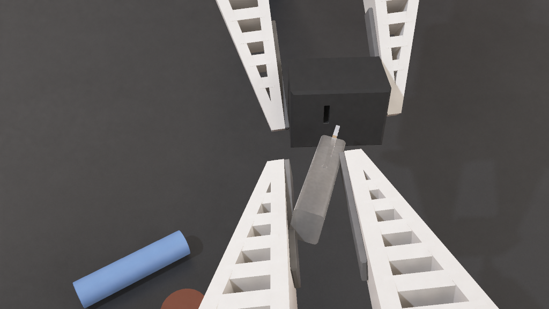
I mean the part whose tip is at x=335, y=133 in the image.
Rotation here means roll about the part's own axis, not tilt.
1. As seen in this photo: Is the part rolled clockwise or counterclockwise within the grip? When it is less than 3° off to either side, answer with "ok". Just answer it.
Clockwise
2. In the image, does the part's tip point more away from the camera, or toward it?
Away
